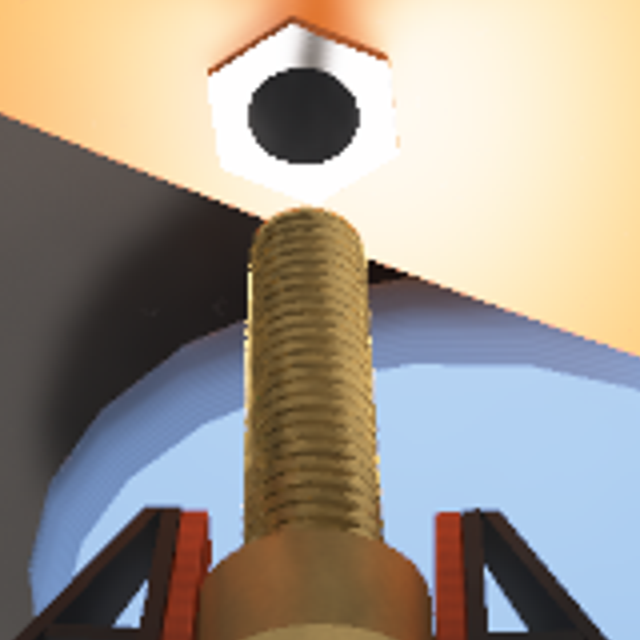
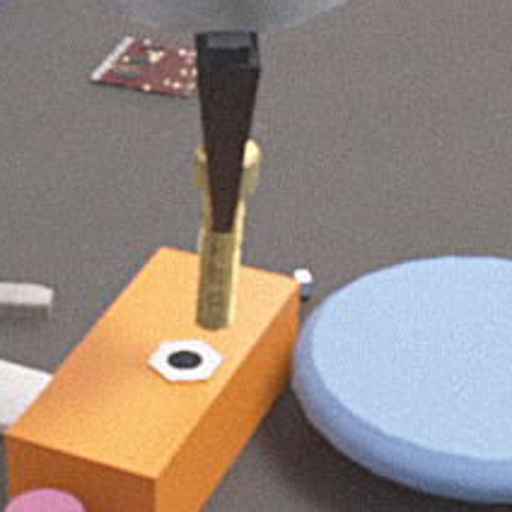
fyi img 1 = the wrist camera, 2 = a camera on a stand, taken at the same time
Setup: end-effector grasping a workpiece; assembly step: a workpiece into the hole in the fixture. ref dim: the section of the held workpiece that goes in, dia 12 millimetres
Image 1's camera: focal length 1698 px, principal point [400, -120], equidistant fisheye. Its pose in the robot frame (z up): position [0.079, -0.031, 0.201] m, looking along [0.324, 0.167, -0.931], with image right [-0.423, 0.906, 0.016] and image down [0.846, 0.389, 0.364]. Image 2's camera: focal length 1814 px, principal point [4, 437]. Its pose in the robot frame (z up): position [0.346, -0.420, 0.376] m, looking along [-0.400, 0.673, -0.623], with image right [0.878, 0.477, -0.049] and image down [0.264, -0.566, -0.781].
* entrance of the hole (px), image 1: [303, 117]
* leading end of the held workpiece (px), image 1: [307, 250]
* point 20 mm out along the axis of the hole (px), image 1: [296, 217]
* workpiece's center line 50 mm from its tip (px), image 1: [315, 620]
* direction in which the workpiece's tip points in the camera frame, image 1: [-0.06, -0.41, 0.91]
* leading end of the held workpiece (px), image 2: [212, 323]
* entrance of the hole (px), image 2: [185, 359]
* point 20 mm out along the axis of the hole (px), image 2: [185, 307]
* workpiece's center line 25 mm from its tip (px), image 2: [218, 252]
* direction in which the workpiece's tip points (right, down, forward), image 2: [-0.01, 0.80, 0.59]
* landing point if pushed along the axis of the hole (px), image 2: [211, 358]
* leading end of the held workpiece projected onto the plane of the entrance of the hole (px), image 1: [311, 181]
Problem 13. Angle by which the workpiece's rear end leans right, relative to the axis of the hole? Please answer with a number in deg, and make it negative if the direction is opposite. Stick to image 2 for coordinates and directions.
3
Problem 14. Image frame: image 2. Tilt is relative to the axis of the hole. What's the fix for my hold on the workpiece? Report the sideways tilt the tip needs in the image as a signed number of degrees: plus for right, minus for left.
3°
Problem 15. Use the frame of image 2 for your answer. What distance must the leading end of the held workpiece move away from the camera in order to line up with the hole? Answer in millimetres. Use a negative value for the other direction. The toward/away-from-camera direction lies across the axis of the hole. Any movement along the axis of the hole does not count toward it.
-1
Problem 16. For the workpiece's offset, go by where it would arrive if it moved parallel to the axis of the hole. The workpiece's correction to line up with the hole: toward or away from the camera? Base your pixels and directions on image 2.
Toward
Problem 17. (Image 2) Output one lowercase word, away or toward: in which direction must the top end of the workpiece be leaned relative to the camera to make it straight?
toward
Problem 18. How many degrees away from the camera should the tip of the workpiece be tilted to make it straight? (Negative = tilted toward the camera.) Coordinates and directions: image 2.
2°
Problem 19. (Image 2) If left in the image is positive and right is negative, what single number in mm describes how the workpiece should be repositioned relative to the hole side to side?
+8 mm
